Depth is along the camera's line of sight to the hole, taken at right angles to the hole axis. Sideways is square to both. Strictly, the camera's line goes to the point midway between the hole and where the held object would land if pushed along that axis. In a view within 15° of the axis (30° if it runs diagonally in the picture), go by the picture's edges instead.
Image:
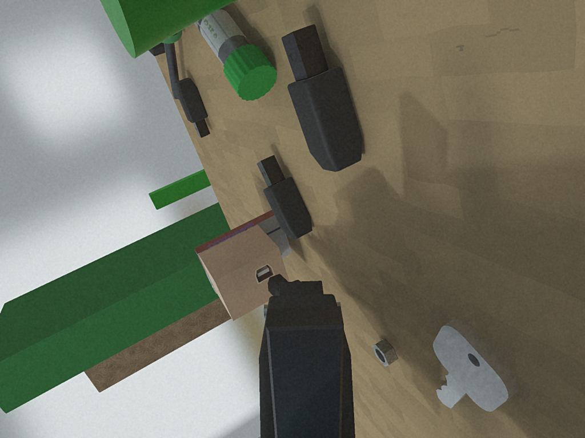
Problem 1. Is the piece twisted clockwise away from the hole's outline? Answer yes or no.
Yes
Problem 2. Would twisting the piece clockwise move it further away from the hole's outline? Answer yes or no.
Yes
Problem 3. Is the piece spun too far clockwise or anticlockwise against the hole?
clockwise
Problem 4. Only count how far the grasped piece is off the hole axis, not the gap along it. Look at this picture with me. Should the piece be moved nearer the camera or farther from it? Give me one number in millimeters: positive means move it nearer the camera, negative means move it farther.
-2 mm
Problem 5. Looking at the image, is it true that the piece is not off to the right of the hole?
No
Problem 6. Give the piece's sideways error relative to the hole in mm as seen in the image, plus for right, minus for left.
+2 mm
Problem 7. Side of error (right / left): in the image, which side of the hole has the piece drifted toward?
Right
